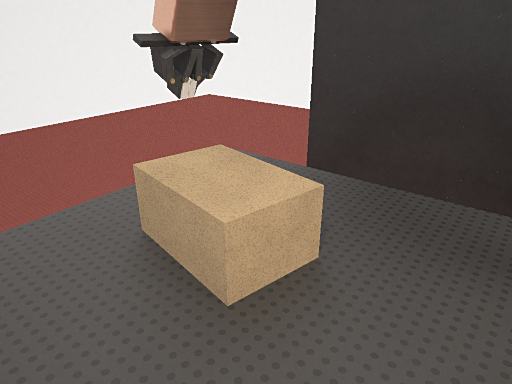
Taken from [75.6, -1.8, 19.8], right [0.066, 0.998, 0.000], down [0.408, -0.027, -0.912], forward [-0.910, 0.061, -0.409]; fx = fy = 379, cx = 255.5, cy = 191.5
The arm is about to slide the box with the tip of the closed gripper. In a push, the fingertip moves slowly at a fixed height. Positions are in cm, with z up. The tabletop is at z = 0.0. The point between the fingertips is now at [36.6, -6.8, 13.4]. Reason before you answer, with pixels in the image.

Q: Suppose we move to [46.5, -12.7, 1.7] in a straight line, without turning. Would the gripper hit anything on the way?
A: Path of the gripper's tip: [180, 92] to [110, 248]
Height above the table: 13.4 cm to 1.7 cm
After 8.1 cm, a finger hits the box at [148, 173].
Answer: Yes.
